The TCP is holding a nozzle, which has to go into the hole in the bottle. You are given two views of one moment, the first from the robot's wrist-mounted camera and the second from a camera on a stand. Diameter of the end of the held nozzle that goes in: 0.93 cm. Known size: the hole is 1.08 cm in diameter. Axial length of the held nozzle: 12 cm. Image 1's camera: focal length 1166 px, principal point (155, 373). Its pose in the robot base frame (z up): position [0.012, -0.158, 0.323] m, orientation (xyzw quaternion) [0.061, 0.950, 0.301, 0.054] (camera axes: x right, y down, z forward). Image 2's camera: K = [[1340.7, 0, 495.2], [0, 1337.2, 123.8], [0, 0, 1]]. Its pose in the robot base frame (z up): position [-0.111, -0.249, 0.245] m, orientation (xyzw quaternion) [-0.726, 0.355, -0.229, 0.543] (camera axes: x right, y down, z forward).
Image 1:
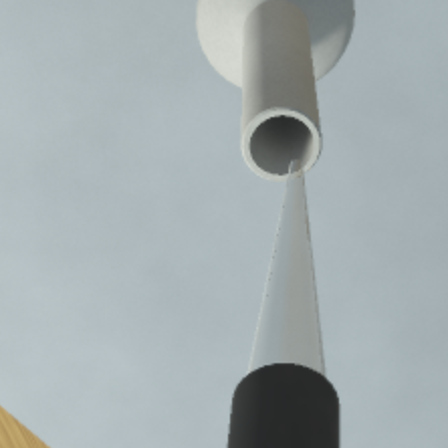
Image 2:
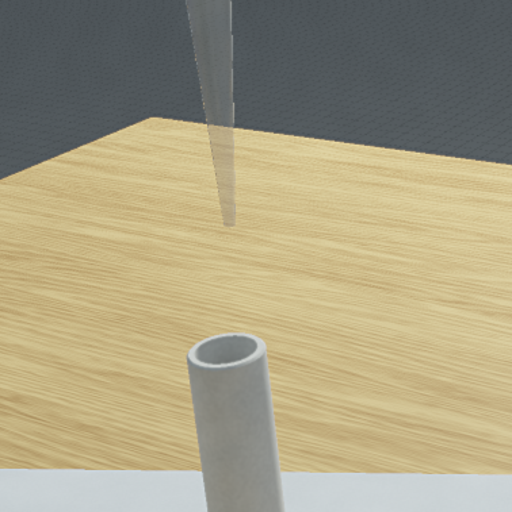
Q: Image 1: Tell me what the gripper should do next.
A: Tilt the nozzle's back end 3° to the right, pivoting on its tip. Move the nozzle 2.1 mm to the left and 8.5 mm away from the viewer. Then guide it straight in.
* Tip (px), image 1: (296, 165)
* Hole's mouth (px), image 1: (281, 145)
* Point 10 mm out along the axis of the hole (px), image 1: (283, 171)
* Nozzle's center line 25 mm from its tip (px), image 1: (292, 255)
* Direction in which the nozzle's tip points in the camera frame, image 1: [0.12, -0.61, 0.79]
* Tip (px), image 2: (229, 225)
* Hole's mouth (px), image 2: (226, 349)
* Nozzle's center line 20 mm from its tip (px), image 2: (218, 105)
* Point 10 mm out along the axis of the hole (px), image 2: (219, 296)
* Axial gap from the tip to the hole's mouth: 25.8 mm
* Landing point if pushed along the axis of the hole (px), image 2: (247, 368)
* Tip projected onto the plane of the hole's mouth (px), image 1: (291, 96)
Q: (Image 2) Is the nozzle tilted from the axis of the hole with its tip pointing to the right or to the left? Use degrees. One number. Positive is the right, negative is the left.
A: -2
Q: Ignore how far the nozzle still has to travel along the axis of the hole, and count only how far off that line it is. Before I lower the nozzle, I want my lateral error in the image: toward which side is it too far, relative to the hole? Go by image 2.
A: The right.
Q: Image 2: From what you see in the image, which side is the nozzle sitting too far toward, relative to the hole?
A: The right
